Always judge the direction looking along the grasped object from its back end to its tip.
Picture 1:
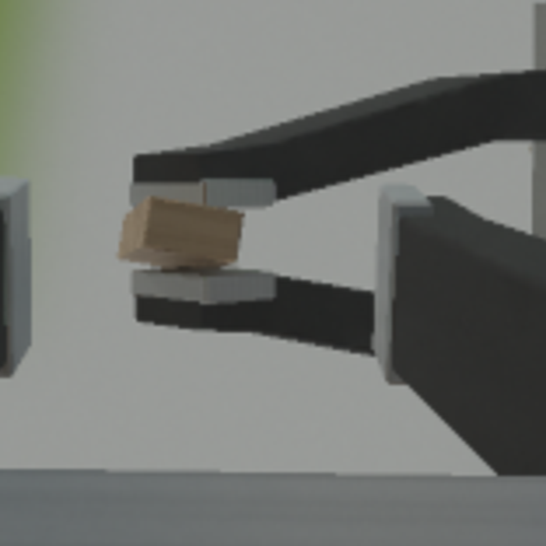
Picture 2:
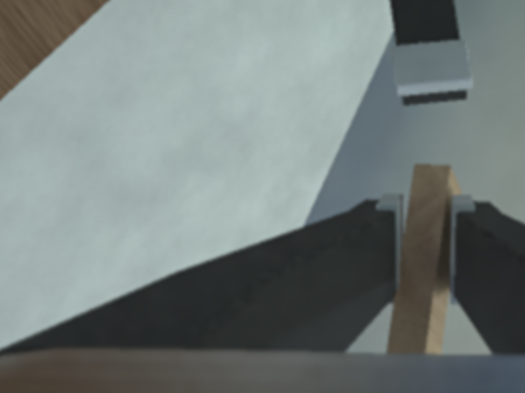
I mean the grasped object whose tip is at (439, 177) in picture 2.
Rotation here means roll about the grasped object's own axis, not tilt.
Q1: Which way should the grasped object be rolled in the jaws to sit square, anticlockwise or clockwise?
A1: Clockwise
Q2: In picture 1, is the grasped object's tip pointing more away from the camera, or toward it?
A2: Toward
